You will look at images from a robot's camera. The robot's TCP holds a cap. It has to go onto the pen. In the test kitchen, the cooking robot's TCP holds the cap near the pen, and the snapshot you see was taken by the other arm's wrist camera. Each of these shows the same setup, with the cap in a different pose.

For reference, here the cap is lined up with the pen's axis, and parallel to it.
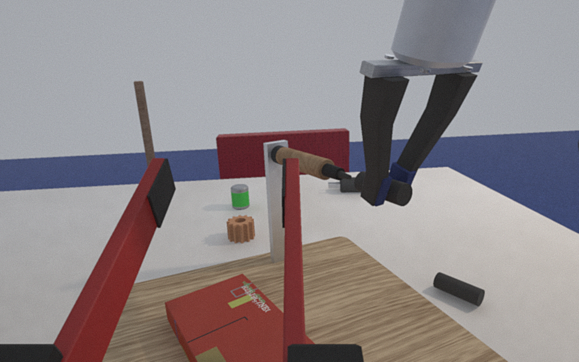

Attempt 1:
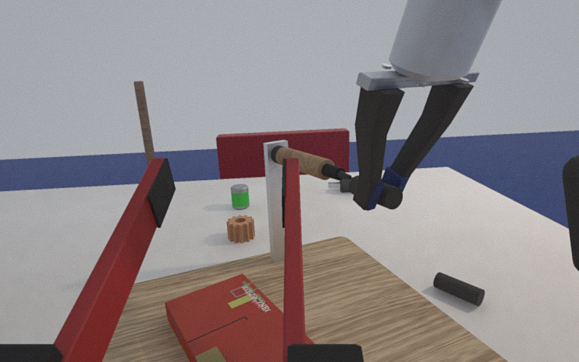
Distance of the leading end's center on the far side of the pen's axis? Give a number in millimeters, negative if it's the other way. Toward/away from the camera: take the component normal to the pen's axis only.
+2.3
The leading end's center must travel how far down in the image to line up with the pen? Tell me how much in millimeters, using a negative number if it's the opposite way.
-3.7
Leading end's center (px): [356, 185]

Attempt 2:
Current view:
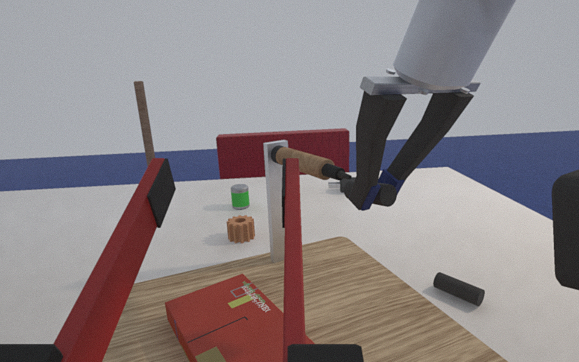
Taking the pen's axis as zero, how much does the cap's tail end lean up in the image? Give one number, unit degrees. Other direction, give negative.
+7
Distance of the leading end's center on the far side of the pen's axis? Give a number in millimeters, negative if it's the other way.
+4.2
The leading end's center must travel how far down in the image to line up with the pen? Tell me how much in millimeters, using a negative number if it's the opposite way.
-8.0
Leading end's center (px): [351, 189]

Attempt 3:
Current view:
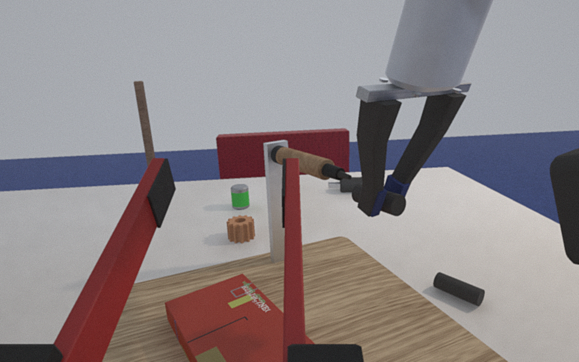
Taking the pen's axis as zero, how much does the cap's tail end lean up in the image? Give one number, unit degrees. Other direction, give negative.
+2
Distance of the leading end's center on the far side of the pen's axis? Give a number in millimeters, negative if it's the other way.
+10.8
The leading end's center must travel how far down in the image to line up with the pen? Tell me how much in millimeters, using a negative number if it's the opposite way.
-8.4
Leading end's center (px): [358, 192]
